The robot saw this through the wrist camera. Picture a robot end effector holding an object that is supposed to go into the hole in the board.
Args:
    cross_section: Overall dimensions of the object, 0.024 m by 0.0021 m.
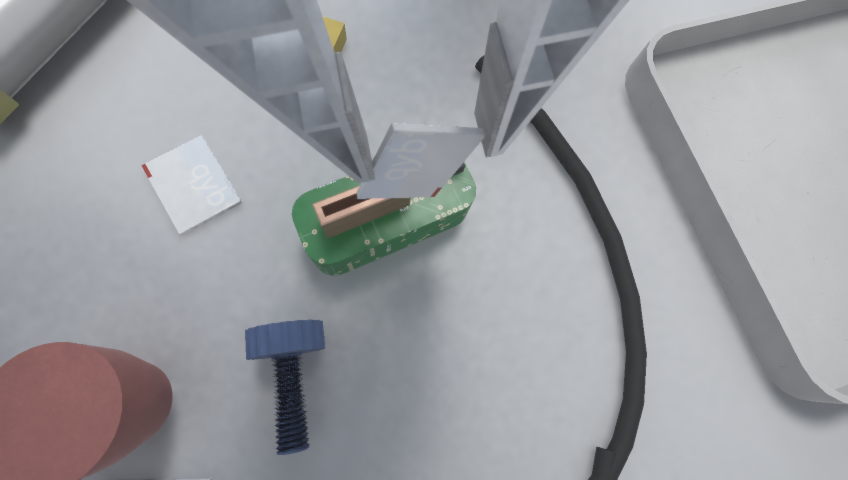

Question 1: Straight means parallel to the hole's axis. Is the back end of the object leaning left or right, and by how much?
Right, 18.7°
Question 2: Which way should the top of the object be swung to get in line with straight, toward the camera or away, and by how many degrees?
Toward the camera, 6.7°
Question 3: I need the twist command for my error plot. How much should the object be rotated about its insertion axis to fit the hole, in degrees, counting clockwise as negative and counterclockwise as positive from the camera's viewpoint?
13.0°
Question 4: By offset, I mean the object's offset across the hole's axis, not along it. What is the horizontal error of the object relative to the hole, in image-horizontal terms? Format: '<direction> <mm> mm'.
right 10.2 mm
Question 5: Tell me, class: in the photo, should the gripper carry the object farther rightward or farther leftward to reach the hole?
It should carry it farther leftward.
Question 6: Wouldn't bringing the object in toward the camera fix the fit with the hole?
No
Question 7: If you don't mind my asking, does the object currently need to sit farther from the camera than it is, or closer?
farther
